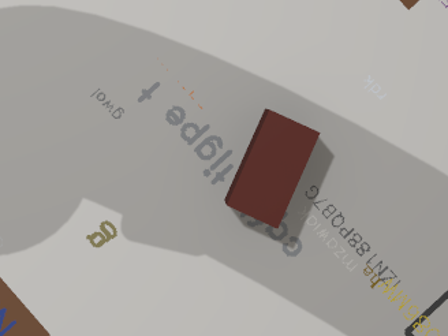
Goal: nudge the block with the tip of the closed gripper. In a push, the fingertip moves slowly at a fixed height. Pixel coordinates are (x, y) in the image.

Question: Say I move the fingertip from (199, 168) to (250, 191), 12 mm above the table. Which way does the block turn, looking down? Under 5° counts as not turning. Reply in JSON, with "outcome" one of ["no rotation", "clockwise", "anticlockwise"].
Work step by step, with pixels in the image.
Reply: In the image, it goes mostly right.
The center of mass is at (271, 166).
The push's line passes below the center of mass.
Pushing right, below the center of mass, turns it counterclockwise.
Answer: {"outcome": "anticlockwise"}
